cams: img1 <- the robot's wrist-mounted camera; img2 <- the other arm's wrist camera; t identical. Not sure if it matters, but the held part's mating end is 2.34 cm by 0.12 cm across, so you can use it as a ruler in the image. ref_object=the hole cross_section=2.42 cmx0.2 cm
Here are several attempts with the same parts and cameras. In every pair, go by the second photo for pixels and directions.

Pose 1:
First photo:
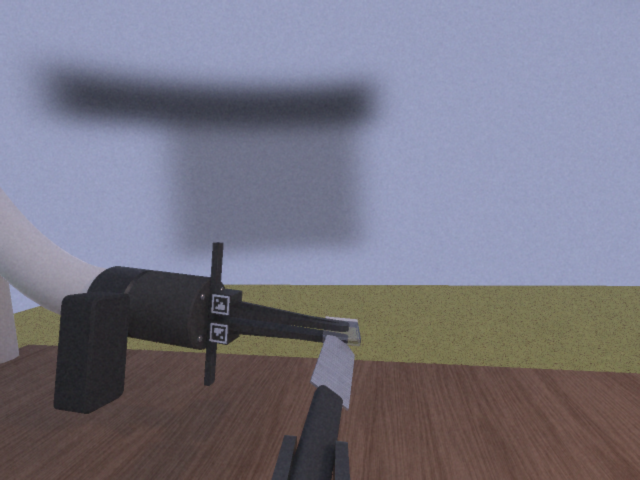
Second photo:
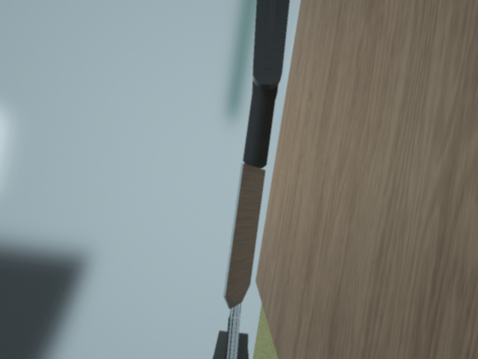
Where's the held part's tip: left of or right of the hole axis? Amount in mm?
0.2 mm left

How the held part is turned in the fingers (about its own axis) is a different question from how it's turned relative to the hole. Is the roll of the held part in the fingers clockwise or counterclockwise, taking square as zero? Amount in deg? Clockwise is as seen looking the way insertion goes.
30.6° clockwise

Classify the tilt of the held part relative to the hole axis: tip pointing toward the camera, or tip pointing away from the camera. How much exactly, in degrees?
5.1° away
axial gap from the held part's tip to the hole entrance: 0.5 mm

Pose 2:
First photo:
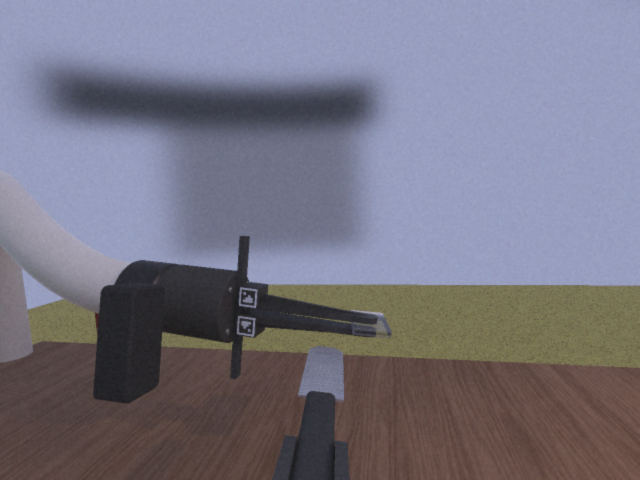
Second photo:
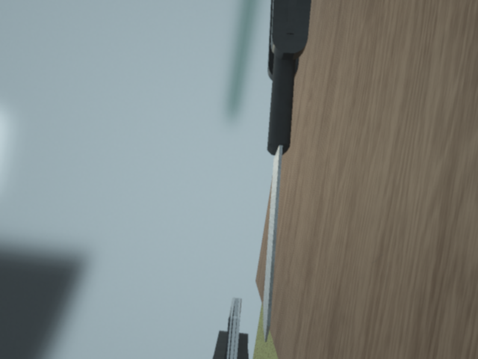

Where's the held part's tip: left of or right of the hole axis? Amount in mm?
13.6 mm right

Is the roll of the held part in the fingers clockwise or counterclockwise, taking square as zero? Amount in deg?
0.5° clockwise

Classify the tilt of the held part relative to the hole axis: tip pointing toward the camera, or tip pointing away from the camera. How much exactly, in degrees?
0.0°
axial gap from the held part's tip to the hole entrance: 2.1 mm

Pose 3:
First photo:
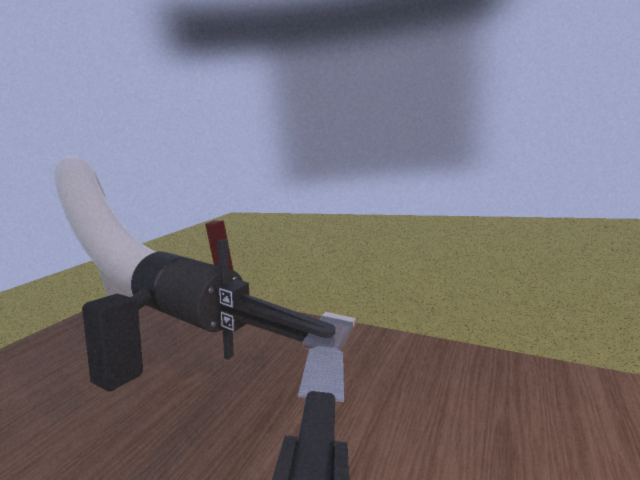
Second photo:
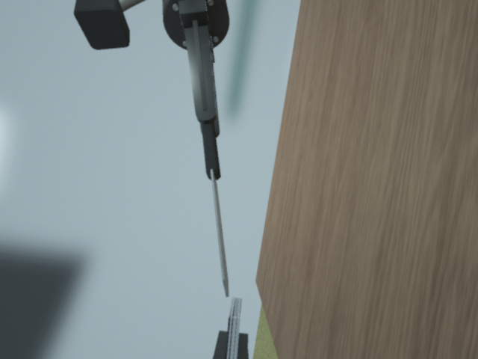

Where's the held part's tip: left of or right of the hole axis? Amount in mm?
4.8 mm left

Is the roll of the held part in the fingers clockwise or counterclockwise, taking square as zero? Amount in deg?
0.0°

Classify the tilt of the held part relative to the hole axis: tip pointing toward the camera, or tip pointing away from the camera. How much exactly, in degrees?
17.3° toward
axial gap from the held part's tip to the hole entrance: 2.0 mm

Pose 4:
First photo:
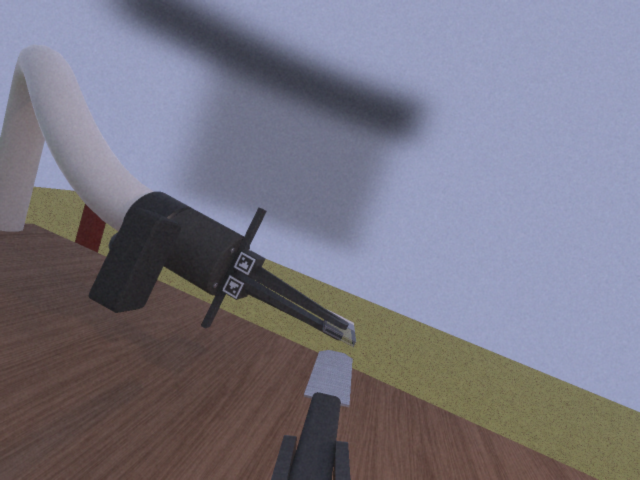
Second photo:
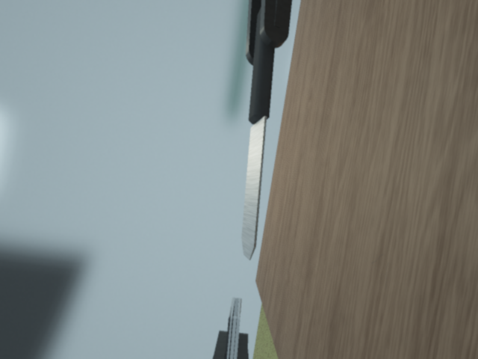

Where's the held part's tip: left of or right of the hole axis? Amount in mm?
3.5 mm right

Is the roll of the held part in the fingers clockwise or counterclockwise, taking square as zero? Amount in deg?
5.5° clockwise

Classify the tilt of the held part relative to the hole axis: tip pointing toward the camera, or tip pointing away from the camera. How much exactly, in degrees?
3.9° away
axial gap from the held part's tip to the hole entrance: 24.8 mm
